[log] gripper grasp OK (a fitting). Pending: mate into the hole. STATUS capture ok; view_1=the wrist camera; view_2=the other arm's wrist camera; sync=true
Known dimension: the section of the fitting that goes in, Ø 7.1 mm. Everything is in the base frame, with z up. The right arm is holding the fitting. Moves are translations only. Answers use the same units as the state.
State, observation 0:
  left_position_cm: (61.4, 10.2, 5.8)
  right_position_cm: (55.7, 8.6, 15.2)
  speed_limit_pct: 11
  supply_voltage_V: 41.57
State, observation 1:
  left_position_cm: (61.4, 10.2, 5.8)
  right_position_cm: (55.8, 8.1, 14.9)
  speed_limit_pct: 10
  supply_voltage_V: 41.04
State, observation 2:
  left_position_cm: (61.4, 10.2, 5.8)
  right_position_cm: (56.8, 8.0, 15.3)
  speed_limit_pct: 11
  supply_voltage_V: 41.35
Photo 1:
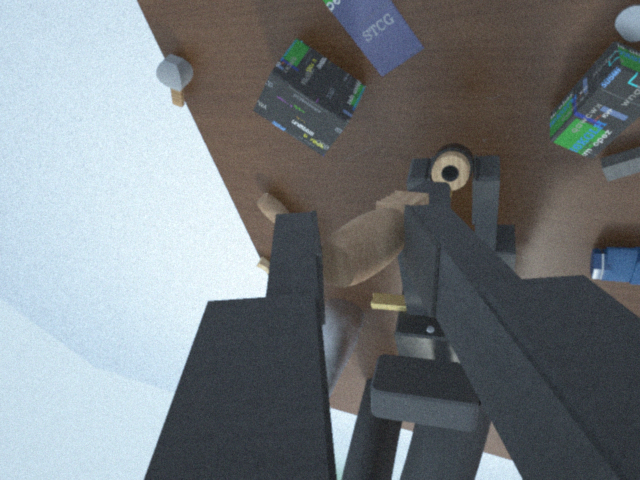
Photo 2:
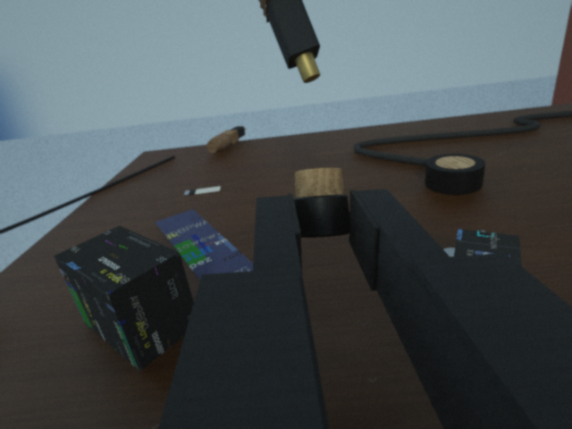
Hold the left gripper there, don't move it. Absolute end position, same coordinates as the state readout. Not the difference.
(61.4, 10.2, 5.8)
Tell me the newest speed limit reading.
11%
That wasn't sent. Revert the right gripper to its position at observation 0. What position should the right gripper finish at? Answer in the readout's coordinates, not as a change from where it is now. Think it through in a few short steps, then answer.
Now at (56.8, 8.0, 15.3)
Move by (-1.1, 0.6, -0.1)
x: 56.8 - 1.1 = 55.7
y: 8.0 + 0.6 = 8.6
z: 15.3 - 0.1 = 15.2
Answer: (55.7, 8.6, 15.2)
